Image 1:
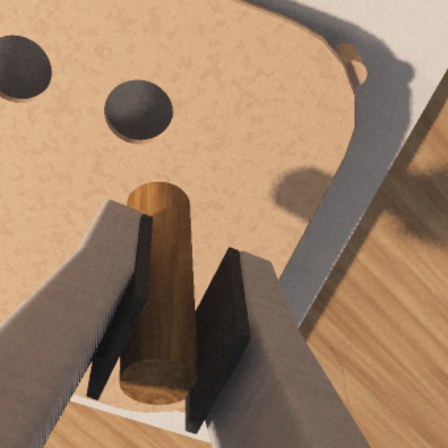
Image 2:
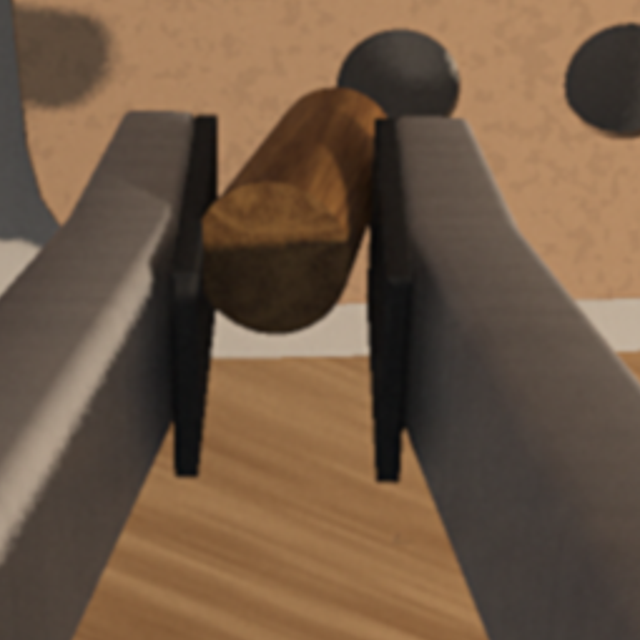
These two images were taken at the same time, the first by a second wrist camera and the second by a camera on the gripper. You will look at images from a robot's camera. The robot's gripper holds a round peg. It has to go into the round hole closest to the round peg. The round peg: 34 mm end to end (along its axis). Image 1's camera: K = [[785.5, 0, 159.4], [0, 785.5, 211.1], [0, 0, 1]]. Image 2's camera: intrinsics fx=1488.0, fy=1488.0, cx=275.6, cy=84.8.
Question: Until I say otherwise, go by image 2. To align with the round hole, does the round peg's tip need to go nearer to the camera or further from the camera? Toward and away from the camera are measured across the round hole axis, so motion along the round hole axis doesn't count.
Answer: Further

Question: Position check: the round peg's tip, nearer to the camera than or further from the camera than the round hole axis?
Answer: Nearer

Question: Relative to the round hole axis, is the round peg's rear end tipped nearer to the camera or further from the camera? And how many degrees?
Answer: Nearer, 11°

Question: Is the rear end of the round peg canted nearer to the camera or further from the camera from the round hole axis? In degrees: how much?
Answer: Nearer, 11°

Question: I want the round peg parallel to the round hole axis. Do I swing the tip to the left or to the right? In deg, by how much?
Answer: Left, 7°

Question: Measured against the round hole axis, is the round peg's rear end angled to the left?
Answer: Yes

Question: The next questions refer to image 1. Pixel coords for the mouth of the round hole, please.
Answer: (138, 112)

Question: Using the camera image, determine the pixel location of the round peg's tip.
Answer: (158, 205)

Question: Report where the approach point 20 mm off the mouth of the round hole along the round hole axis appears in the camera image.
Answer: (128, 161)

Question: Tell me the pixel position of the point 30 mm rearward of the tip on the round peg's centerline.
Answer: (158, 359)

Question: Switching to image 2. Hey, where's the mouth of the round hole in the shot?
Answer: (398, 87)

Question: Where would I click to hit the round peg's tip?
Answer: (335, 145)

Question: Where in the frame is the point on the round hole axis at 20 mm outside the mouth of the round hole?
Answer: (409, 168)

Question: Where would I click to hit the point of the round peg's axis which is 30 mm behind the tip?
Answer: (280, 243)

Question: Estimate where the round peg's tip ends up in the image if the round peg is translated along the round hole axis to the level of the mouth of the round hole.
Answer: (332, 52)

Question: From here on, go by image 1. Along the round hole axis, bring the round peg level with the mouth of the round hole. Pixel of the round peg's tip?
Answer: (165, 143)

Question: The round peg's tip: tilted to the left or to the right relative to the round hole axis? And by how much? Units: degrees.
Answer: Left, 5°

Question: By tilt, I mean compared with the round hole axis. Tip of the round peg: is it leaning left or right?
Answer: Left.

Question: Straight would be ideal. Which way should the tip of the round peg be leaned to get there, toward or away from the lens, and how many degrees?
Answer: Away from the lens, 12°

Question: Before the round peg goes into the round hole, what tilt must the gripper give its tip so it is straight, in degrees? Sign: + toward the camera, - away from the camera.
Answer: -12°
